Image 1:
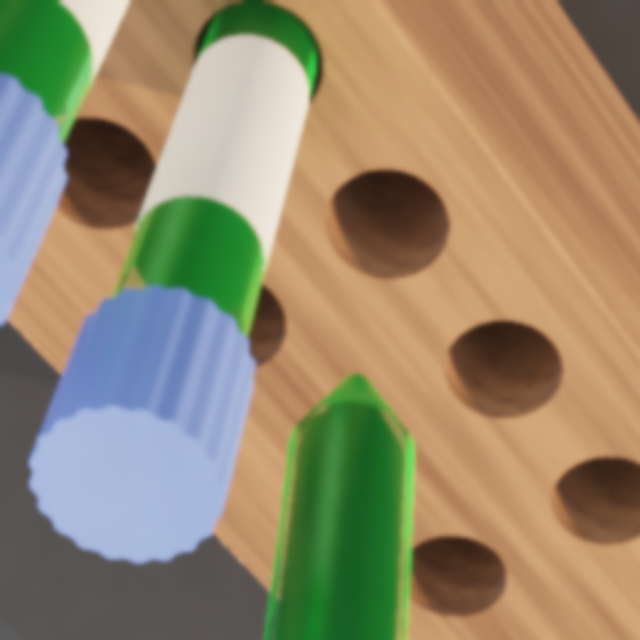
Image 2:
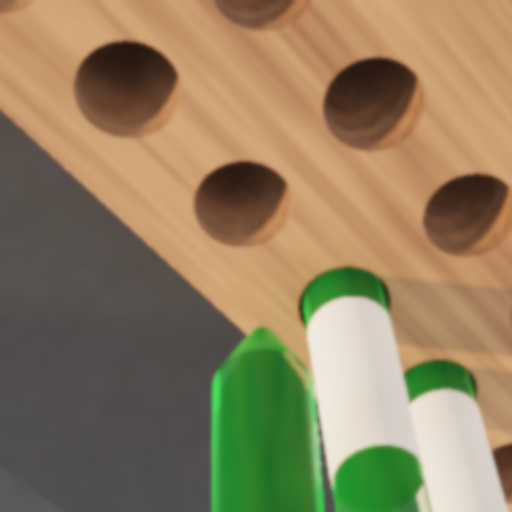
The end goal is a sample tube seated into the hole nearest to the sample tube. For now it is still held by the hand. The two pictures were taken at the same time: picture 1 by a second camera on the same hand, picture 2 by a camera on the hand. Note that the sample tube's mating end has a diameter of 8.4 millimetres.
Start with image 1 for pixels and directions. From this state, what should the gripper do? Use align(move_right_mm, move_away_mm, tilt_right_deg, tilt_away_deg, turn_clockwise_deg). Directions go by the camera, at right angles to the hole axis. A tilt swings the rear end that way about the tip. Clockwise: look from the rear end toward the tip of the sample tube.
align(0.2, -0.2, -3, 0, 0)
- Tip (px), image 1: (356, 385)
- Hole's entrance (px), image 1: (387, 225)
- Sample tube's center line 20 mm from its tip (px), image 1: (340, 578)
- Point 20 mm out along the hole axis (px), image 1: (362, 371)
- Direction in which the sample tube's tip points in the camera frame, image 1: [0.07, -0.67, 0.74]
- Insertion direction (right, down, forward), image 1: [0.12, -0.66, 0.74]
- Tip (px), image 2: (262, 335)
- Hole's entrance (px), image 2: (243, 205)
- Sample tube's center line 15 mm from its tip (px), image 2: (265, 447)
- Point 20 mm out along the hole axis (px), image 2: (257, 326)
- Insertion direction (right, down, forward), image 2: [-0.12, -0.67, 0.73]
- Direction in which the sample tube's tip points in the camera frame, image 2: [-0.07, -0.66, 0.75]
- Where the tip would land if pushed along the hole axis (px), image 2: (246, 203)
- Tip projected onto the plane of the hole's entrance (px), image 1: (383, 226)
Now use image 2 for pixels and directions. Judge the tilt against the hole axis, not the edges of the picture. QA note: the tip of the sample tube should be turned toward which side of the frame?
Left
